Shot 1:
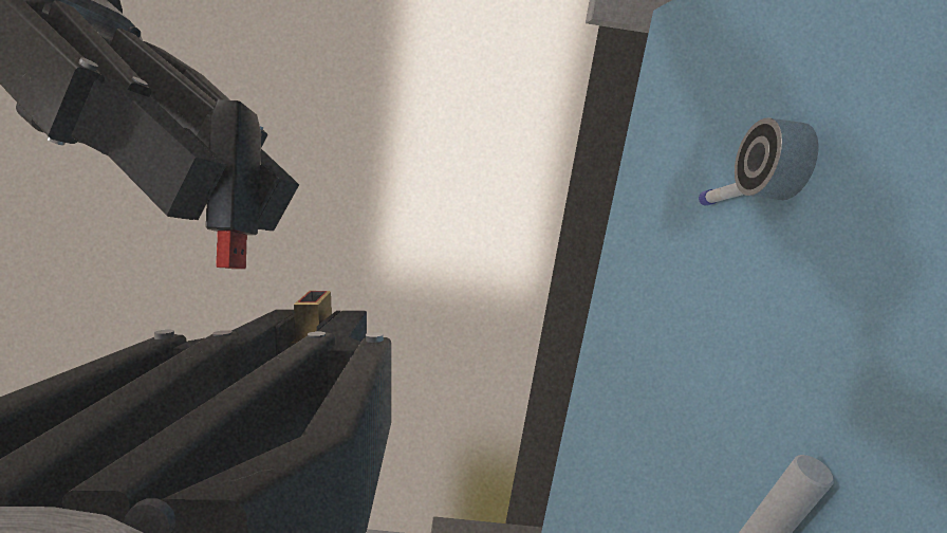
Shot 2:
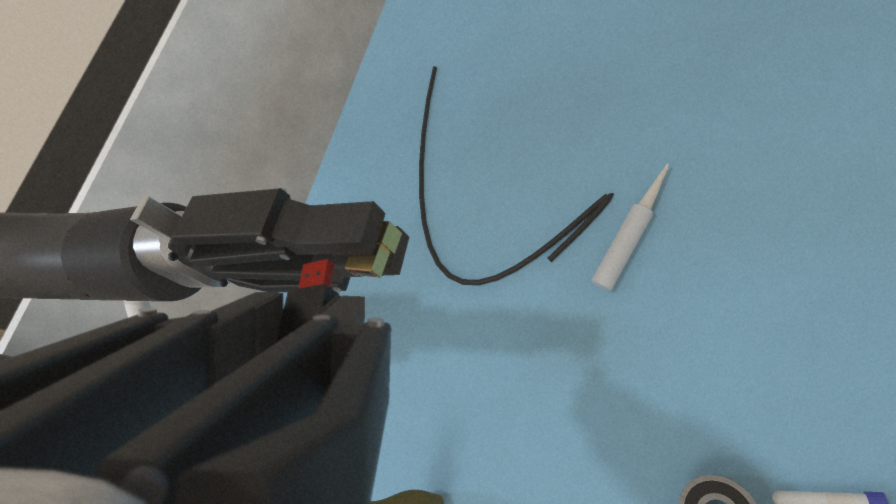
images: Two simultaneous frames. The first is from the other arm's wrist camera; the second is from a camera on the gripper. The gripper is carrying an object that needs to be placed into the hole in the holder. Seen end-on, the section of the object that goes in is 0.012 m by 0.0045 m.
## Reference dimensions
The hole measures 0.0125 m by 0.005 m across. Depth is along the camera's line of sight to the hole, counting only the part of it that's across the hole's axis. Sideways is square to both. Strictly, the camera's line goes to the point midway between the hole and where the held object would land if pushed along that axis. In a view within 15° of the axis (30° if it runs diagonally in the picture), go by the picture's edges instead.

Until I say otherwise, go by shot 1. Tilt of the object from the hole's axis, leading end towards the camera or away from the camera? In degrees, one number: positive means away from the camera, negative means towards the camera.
-14
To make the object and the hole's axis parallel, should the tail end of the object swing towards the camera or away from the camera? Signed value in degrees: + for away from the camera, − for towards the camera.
-14
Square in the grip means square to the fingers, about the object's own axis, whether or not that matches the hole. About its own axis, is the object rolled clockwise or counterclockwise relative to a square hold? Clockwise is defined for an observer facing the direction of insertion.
Counterclockwise
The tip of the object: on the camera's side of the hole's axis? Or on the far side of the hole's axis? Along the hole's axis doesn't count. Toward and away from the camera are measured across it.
Far side
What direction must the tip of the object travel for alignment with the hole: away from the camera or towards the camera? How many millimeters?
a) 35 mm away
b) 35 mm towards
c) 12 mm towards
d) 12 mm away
c
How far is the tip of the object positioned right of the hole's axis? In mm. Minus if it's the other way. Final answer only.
-24
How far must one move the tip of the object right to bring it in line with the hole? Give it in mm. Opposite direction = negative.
24
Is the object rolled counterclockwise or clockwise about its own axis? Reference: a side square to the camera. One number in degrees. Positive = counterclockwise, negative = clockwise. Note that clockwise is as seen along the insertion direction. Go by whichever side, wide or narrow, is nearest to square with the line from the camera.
-25
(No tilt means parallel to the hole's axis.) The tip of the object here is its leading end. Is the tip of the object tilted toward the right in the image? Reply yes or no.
no
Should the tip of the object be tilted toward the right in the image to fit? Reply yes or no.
yes
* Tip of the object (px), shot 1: (231, 268)
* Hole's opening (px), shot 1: (312, 296)
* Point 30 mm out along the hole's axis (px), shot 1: (307, 205)
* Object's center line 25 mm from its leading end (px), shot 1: (234, 193)
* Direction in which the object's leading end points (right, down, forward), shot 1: [-0.02, 1.00, -0.04]
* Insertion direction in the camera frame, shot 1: [-0.02, 0.97, 0.22]
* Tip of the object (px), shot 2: (319, 263)
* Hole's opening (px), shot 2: (362, 273)
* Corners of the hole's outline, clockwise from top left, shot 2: (348, 269), (370, 271), (376, 276), (354, 274)
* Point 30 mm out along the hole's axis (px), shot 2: (337, 337)
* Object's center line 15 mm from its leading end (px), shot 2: (312, 298)
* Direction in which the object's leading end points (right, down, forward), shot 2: [0.04, -0.87, 0.49]
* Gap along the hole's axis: 9 mm
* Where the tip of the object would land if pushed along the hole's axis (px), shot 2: (327, 244)
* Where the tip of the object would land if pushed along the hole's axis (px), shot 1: (233, 293)
